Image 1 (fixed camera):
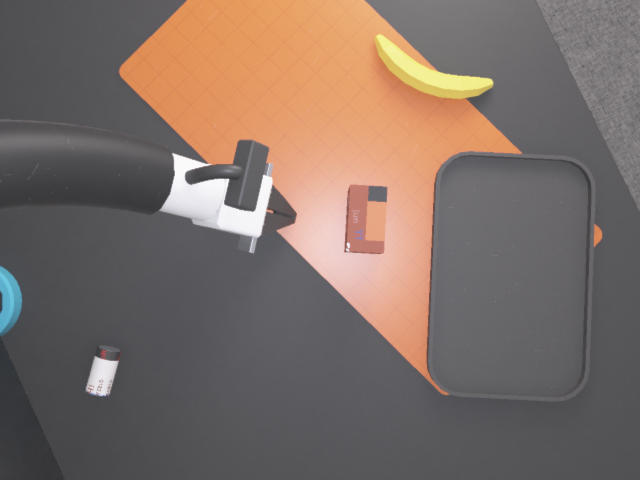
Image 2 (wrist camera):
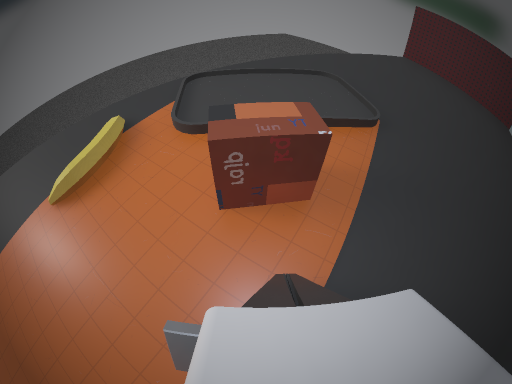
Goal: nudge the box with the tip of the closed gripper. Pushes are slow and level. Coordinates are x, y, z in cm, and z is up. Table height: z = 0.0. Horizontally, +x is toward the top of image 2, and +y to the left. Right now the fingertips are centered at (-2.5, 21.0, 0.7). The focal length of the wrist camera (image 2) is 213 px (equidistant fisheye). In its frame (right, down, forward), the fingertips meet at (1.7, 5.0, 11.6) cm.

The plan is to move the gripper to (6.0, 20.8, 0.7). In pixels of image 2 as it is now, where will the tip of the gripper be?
(278, 171)

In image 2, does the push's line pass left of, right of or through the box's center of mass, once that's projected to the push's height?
Right of it

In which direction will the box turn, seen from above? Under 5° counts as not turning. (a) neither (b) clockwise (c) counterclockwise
c
